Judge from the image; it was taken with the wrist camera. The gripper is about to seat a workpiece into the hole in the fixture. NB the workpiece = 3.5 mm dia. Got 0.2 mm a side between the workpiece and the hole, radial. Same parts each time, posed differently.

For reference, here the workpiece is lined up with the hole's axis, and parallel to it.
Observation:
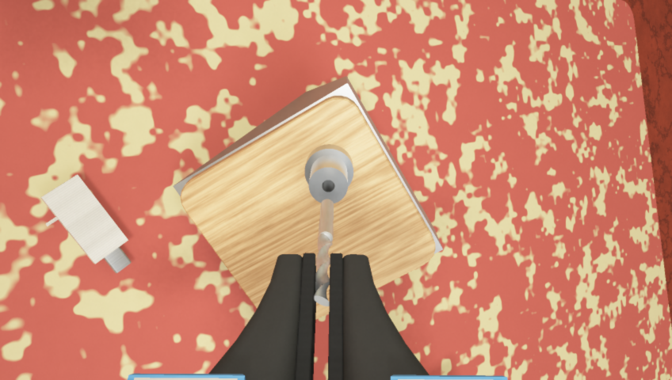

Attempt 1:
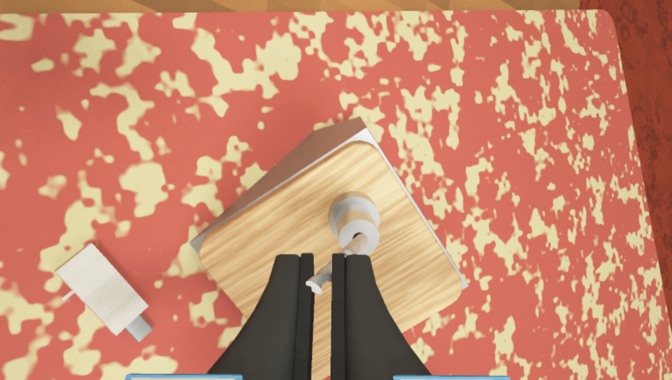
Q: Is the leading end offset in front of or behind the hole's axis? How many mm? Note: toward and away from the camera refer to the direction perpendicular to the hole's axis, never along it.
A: in front, 3.1 mm
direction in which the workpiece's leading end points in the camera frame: [0.23, -0.09, 0.97]

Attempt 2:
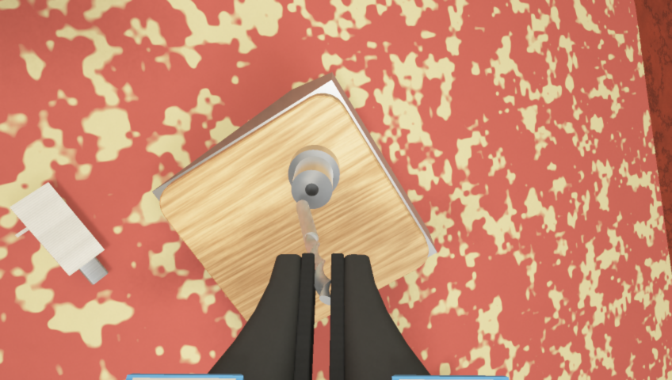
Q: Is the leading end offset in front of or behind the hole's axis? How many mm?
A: behind, 2.3 mm
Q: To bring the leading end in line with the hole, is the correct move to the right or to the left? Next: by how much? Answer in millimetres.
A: right, 1.9 mm
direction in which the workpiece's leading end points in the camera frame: [-0.15, -0.33, 0.93]

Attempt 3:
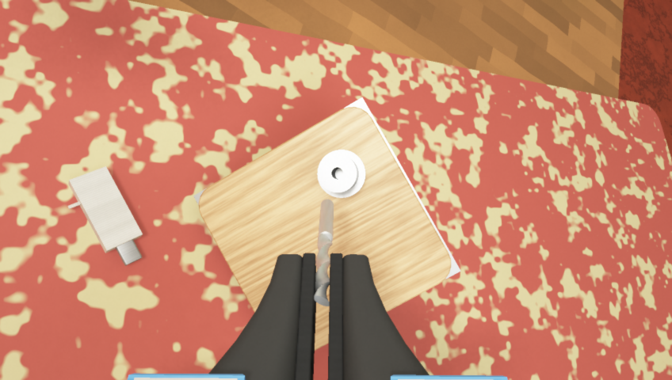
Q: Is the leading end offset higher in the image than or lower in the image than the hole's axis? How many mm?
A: lower, 8.6 mm
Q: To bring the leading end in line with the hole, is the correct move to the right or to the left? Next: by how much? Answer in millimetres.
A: right, 0.9 mm
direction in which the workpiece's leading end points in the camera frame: [0.00, -0.33, 0.94]

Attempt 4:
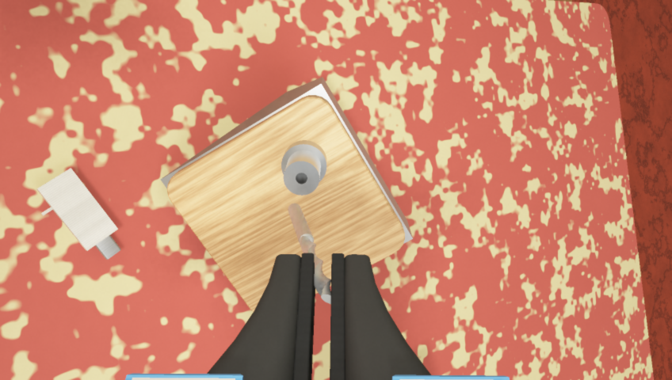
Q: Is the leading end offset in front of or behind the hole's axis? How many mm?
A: in front, 1.2 mm
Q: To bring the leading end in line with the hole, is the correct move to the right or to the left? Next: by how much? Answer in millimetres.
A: right, 0.3 mm
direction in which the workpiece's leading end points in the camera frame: [-0.20, -0.30, 0.93]

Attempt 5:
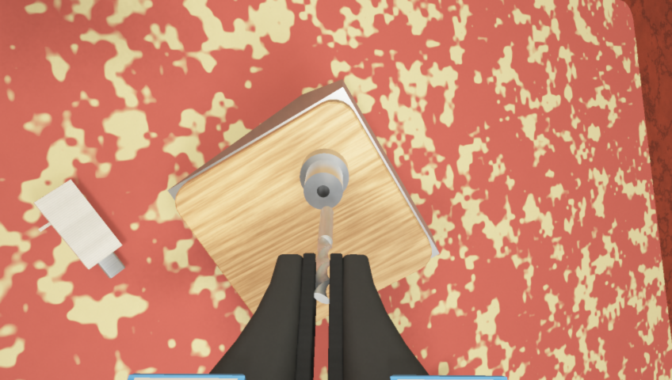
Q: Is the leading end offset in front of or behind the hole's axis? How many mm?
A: behind, 0.8 mm
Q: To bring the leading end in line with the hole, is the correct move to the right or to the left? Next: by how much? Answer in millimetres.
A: left, 1.4 mm
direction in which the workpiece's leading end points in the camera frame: [0.00, -0.28, 0.96]

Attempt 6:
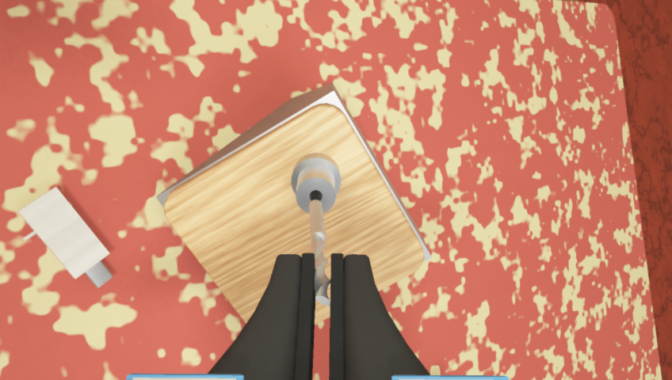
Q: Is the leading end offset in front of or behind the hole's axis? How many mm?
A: in front, 1.6 mm
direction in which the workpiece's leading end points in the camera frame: [-0.07, -0.33, 0.94]

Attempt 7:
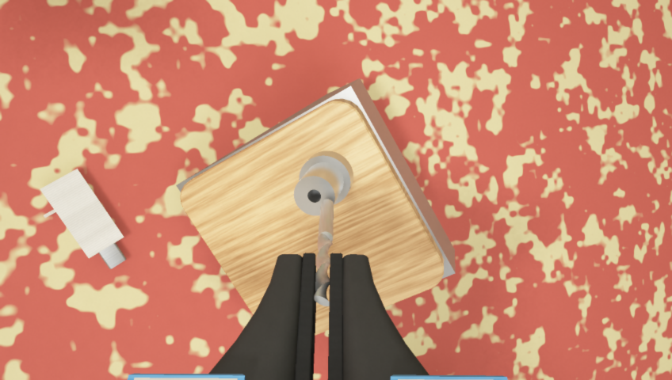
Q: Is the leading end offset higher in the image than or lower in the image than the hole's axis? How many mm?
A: lower, 1.2 mm
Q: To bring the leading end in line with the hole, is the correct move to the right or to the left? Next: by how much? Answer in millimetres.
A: left, 4.2 mm
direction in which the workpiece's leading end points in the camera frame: [0.00, -0.33, 0.94]
